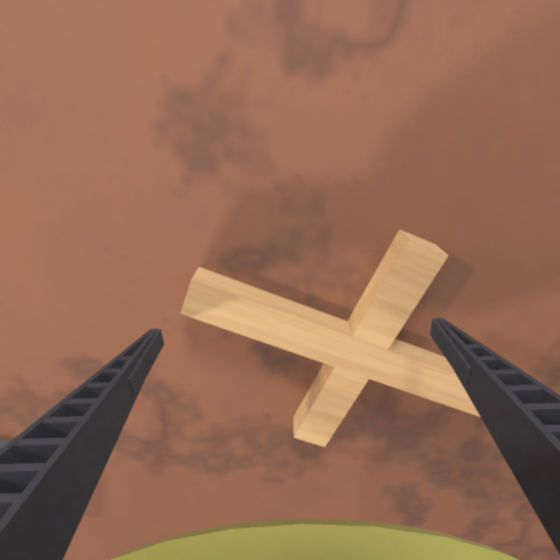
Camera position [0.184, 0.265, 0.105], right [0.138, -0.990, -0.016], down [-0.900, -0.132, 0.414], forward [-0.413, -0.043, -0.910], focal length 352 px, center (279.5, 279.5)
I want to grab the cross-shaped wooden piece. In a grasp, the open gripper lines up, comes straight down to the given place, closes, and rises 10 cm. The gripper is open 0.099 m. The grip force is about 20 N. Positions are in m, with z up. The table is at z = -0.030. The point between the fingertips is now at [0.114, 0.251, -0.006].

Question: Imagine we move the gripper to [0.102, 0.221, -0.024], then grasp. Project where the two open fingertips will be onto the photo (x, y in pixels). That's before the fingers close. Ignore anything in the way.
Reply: [244, 345] and [473, 337]

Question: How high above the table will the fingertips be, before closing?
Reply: 0.006 m

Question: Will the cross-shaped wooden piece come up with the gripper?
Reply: Yes.
